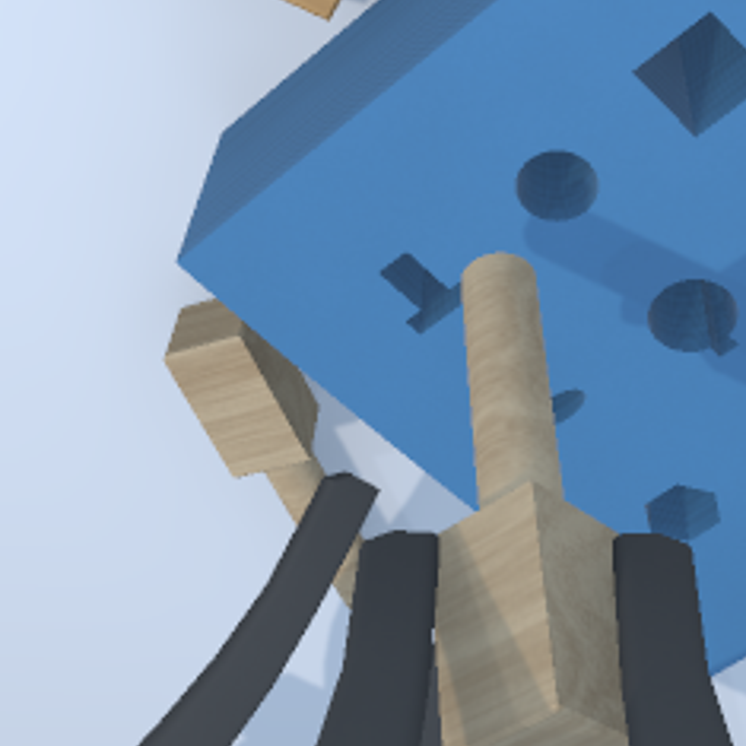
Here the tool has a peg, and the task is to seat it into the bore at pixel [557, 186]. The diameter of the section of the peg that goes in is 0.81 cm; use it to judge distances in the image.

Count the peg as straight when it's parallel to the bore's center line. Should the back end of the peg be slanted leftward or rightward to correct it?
It should be slanted leftward.
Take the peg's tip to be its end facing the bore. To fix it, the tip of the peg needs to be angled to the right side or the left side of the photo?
It needs to be angled to the right side.
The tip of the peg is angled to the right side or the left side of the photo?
It is angled to the left side.
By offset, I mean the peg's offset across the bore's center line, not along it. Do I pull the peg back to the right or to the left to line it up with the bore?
right
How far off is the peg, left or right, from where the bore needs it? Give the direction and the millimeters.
6 mm left
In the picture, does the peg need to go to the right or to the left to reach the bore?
It needs to go to the right.
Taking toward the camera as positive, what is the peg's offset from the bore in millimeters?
-4 mm
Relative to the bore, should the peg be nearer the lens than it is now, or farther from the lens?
Nearer
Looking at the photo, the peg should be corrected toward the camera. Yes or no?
Yes
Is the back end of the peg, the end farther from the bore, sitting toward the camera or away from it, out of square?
Away from it
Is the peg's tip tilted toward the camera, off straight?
Yes.
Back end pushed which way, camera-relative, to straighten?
Toward the camera.
